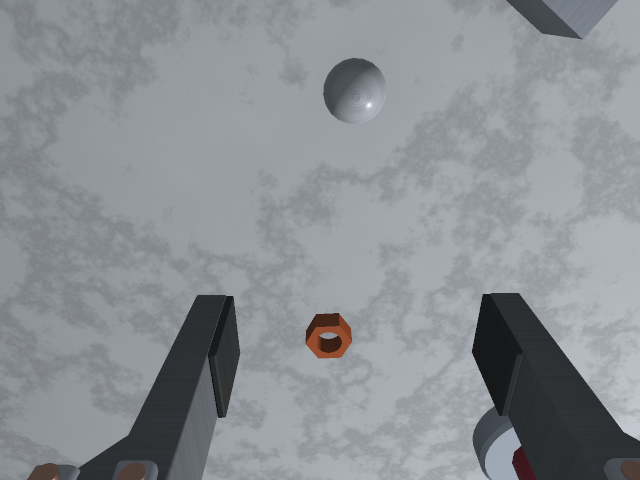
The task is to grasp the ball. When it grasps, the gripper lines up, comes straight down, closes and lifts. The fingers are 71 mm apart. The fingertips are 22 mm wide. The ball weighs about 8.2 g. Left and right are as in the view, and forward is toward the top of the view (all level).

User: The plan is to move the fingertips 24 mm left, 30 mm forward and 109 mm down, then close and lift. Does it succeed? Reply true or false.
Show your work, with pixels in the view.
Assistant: Open fingertips: (218, 132) and (366, 130)
Their height above the table: 20 mm
Way in: a finger hits the ball at (369, 111).
Answer: false

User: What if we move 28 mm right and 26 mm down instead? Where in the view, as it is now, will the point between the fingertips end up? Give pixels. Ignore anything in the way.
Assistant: (431, 277)

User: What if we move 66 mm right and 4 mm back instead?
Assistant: (575, 334)

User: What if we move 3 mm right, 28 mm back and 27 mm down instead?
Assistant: (356, 338)

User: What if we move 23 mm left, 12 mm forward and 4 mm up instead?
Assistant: (276, 298)
